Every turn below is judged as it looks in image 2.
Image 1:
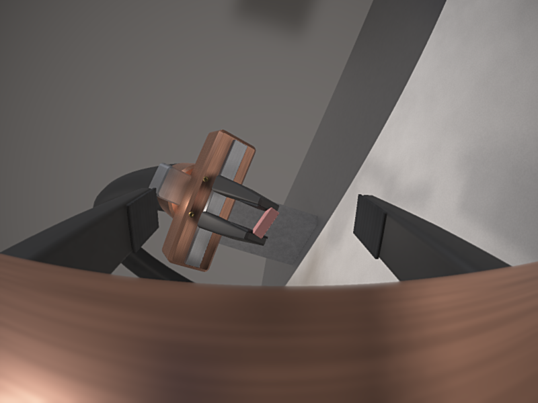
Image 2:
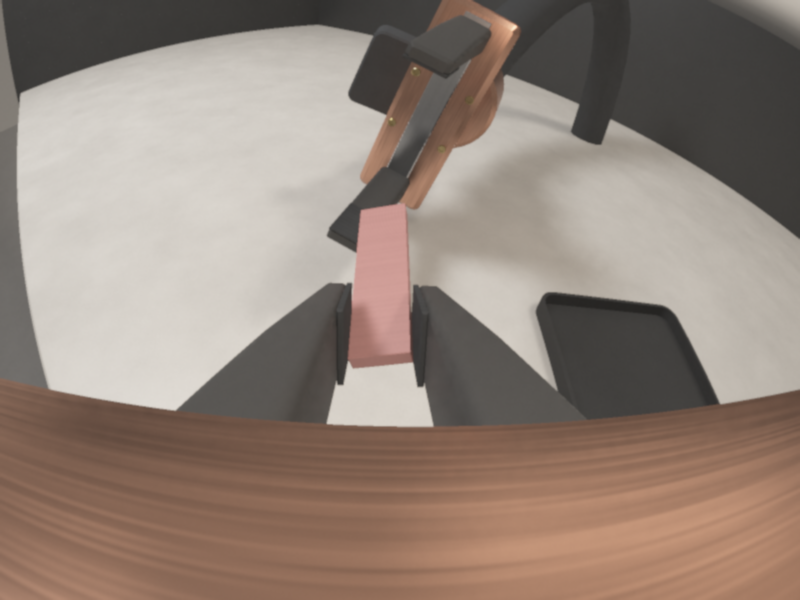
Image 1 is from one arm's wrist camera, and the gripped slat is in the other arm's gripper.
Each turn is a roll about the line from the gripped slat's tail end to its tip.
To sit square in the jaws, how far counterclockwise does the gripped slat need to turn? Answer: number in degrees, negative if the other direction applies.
-13
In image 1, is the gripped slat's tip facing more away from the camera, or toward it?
Toward
